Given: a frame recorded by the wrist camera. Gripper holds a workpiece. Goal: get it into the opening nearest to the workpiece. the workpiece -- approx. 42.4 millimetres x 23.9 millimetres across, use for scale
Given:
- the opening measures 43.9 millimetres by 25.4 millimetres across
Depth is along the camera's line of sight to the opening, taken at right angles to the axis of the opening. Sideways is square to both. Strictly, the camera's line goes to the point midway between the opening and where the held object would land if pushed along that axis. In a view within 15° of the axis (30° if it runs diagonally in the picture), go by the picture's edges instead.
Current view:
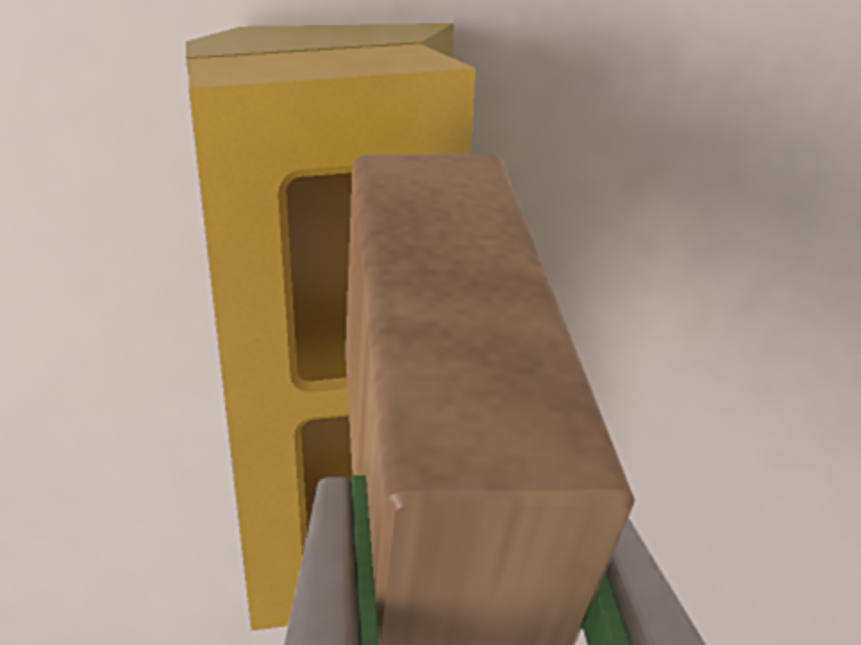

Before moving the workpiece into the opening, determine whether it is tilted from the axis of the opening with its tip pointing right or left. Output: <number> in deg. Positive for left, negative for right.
-13

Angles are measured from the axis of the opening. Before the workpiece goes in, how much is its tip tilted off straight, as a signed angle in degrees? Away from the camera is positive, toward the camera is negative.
-8°

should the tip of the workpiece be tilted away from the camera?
yes

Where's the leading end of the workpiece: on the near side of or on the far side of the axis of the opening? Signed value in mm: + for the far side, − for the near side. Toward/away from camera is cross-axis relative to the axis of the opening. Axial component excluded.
-5

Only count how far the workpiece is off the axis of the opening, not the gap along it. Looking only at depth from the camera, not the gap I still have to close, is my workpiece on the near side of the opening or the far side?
It's on the near side.

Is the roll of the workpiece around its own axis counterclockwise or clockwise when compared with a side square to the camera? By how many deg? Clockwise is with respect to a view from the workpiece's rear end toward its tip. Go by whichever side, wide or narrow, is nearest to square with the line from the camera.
14° clockwise

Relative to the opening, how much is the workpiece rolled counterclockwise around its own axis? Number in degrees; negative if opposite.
-2

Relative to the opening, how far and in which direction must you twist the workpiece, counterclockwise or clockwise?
Twist it 2° counterclockwise.
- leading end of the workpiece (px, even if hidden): [416, 264]
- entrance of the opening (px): [355, 284]
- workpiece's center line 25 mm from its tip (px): [433, 356]
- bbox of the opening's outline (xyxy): [286, 169, 420, 386]
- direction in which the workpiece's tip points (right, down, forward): [-0.01, -0.67, 0.74]
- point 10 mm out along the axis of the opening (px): [365, 303]
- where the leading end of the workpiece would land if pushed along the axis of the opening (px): [393, 233]
